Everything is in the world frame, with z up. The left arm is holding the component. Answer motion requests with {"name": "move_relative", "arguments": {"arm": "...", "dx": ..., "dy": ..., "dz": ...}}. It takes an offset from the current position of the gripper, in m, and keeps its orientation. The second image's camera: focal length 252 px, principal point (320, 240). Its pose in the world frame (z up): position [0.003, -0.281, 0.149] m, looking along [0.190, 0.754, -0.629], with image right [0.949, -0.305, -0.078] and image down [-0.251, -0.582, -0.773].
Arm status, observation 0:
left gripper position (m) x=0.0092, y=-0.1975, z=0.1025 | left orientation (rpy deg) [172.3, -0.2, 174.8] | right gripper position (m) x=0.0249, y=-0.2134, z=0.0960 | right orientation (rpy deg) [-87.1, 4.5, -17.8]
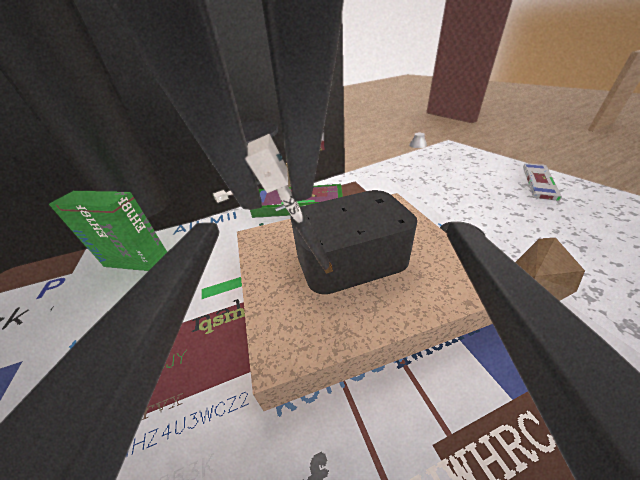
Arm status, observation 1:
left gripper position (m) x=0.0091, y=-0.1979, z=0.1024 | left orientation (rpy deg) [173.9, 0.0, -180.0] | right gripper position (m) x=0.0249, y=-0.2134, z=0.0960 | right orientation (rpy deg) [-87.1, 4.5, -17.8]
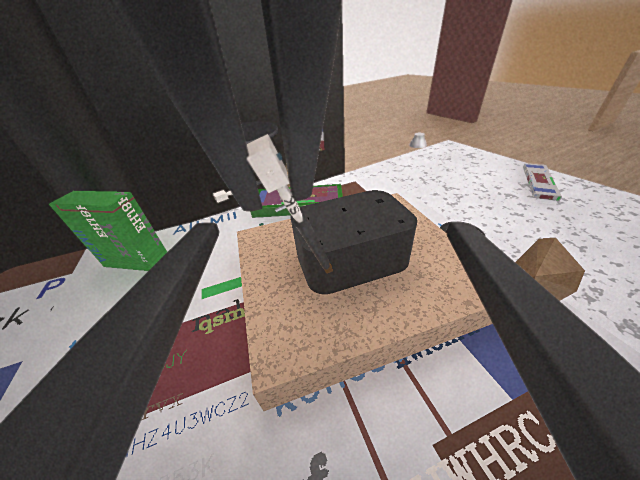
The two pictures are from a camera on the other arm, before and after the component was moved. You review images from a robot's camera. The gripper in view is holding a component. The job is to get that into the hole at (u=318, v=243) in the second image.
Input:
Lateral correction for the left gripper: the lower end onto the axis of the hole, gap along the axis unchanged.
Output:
{"name": "move_relative", "arguments": {"arm": "left", "dx": 0.0015, "dy": 0.0223, "dz": 0.0000}}

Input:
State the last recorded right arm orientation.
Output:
[-87.1, 4.5, -17.8]

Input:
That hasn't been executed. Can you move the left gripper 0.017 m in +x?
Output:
{"name": "move_relative", "arguments": {"arm": "left", "dx": 0.0170, "dy": 0.0000, "dz": 0.0000}}

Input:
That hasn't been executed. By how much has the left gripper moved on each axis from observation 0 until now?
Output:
x=-0.0001, y=-0.0004, z=-0.0001

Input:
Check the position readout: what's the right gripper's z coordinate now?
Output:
0.0960
